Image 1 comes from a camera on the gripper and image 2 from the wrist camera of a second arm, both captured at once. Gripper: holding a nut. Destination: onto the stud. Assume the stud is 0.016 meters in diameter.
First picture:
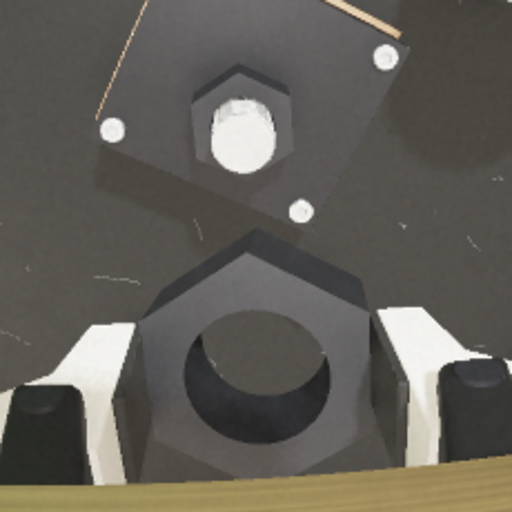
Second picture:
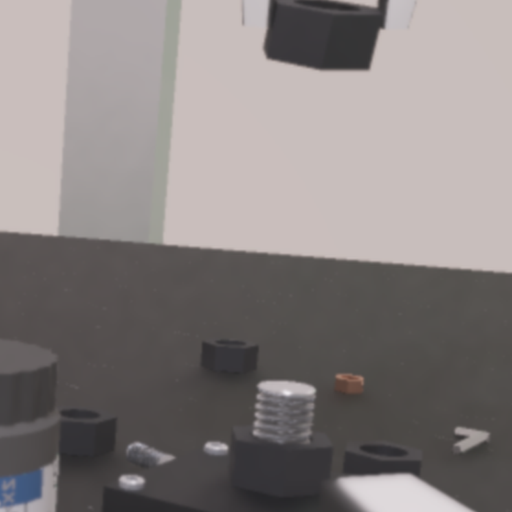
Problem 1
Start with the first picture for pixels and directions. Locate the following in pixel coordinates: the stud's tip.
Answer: x=243, y=144

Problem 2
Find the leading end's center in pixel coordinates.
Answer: x=264, y=337

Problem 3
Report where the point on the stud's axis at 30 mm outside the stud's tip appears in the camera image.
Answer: x=244, y=188

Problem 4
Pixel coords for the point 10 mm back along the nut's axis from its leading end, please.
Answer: x=259, y=367

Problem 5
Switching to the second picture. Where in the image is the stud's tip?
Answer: x=286, y=386

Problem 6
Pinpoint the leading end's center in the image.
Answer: x=314, y=60

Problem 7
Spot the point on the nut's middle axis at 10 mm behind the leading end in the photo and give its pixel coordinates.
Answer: x=323, y=19

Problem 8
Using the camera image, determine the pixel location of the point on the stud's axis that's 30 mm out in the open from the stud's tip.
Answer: x=298, y=277

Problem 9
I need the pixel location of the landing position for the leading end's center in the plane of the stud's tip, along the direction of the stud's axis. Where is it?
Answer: x=280, y=386

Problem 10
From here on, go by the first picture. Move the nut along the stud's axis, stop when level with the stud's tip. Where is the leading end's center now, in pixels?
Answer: x=250, y=141

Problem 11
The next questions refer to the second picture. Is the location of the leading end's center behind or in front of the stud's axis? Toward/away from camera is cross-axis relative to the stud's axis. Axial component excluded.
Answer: in front

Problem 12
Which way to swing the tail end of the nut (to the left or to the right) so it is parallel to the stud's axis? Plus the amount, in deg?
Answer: 7° left

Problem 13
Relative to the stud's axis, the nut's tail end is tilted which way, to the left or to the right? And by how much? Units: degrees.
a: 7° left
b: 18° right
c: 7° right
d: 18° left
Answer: c

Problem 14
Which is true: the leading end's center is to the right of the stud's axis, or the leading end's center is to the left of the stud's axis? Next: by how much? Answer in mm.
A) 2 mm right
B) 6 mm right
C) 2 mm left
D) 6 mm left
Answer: C

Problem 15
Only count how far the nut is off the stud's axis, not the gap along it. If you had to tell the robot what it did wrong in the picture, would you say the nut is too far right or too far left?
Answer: I'd say it's too far left.

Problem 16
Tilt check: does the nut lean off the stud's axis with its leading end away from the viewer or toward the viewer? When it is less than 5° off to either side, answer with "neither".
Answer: away

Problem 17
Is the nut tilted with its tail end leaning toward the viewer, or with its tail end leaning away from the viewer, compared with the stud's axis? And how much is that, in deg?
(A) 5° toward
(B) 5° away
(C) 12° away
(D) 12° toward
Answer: D
